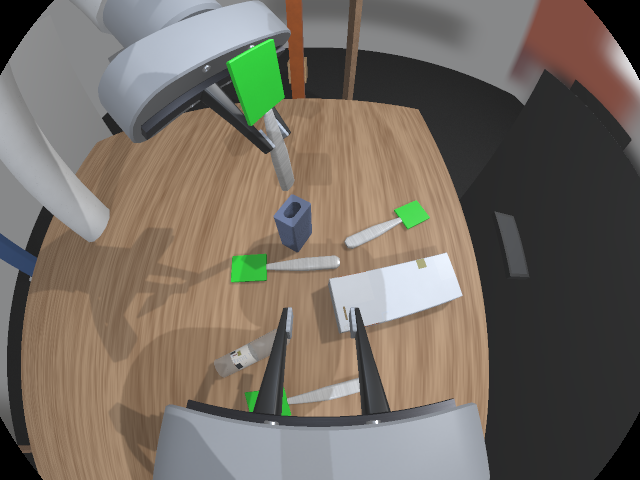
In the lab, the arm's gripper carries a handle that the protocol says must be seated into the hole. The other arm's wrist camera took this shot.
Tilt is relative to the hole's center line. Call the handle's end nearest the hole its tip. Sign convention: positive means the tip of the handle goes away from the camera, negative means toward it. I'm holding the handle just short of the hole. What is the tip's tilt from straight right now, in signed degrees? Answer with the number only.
4
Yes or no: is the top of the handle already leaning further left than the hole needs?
yes
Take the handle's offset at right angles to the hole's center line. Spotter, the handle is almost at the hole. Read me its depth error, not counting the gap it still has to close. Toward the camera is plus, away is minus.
-5.7 mm
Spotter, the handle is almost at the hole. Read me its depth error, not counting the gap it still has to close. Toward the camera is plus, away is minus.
-5.7 mm
